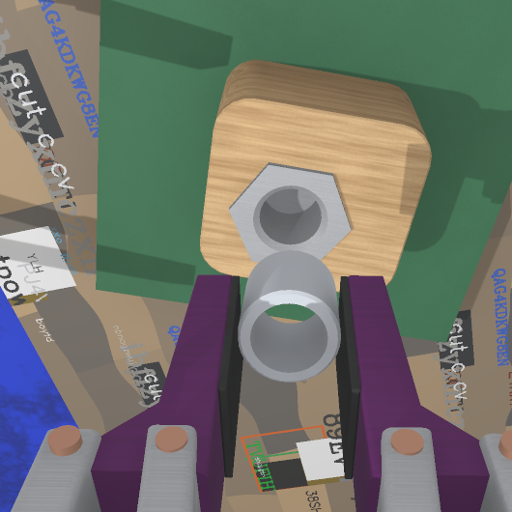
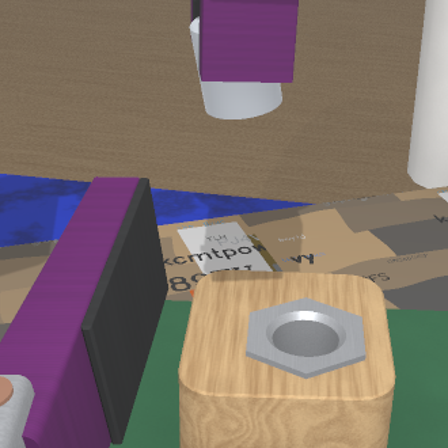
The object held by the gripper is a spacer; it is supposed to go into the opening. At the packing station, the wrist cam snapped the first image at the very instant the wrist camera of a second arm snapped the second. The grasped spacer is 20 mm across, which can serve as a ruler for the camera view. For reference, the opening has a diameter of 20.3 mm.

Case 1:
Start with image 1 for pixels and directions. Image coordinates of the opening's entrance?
(290, 220)

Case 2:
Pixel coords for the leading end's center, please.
(290, 293)

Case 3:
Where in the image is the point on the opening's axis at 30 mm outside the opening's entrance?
(290, 268)

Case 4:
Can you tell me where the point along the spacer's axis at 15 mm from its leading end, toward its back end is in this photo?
(289, 322)

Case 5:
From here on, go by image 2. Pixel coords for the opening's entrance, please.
(306, 333)

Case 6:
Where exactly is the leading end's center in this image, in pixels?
(244, 103)

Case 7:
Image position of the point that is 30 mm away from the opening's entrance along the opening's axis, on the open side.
(311, 246)

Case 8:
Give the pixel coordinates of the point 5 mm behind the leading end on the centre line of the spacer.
(240, 85)

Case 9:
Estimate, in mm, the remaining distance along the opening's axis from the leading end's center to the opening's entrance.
73.1 mm

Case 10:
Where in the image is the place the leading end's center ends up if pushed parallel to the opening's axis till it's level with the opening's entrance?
(239, 337)

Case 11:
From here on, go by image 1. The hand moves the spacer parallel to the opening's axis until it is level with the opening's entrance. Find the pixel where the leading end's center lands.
(291, 161)

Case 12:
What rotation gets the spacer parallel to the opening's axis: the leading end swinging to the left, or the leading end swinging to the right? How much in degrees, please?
1° left

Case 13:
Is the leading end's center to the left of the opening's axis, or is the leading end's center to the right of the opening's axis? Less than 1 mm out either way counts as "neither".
neither

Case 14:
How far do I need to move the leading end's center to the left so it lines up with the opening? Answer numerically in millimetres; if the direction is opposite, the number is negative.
0.2

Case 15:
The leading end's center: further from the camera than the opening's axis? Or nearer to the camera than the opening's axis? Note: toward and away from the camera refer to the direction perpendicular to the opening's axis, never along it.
Nearer

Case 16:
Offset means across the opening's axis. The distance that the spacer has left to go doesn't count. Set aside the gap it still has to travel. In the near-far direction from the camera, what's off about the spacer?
It's too near the camera.

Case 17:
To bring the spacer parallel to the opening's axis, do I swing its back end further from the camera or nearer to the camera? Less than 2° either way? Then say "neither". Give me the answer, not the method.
Further

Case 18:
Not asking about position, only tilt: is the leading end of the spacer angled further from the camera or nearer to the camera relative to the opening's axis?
Further

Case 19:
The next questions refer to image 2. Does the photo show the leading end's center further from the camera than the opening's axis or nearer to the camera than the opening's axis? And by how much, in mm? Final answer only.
3.2 mm nearer

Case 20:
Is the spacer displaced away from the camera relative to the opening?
No
